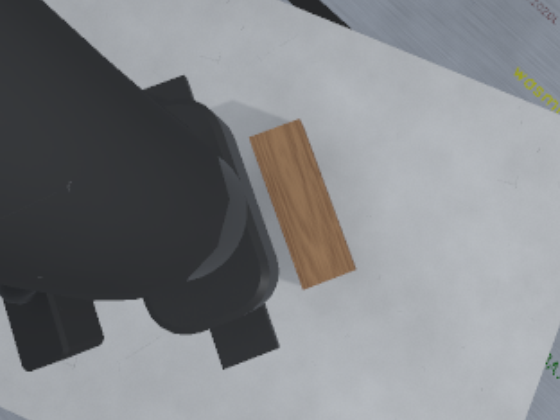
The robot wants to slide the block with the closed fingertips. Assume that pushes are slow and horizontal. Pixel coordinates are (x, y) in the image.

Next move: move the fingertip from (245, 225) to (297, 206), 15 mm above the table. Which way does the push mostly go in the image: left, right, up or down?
right

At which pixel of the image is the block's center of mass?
(303, 204)

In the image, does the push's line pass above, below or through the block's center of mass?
Through it

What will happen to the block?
It slides along with almost no turn.
